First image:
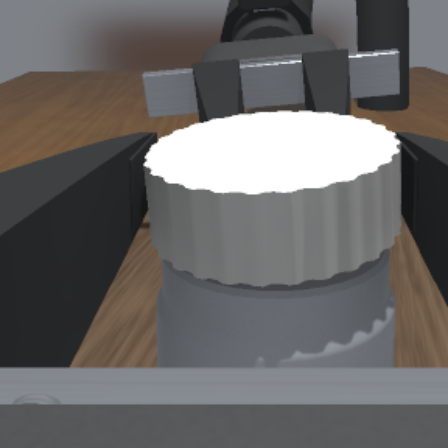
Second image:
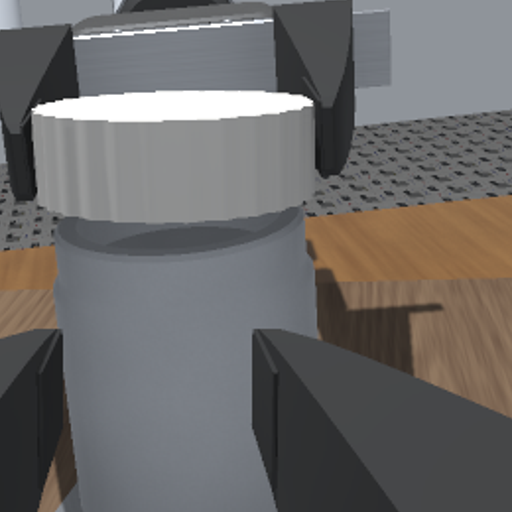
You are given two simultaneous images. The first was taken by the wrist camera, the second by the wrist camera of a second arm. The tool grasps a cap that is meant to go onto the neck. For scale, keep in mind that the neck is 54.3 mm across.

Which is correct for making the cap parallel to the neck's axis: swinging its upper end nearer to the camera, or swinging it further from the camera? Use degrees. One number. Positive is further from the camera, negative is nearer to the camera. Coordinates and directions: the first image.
5

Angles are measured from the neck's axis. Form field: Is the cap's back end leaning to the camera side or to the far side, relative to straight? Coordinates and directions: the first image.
The back end leans 5° to the camera side.

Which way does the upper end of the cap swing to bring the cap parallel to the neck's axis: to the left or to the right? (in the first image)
Right

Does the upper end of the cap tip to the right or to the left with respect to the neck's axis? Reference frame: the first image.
Left

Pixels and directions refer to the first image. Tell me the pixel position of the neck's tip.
(275, 240)

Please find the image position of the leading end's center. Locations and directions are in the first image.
(276, 220)

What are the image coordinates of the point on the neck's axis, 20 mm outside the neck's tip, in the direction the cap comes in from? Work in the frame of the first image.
(275, 159)

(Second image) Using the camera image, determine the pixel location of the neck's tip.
(177, 215)

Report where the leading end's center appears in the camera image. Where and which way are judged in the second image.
(175, 193)

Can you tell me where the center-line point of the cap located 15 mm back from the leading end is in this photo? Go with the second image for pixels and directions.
(173, 123)

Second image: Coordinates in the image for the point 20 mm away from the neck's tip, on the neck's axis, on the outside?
(169, 124)

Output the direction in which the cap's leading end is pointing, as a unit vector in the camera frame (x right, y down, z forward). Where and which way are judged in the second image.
[0.03, 0.97, 0.23]

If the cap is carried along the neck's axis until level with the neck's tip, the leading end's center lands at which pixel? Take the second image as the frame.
(177, 215)

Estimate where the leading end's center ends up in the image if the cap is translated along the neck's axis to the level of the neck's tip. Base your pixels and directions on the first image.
(276, 240)
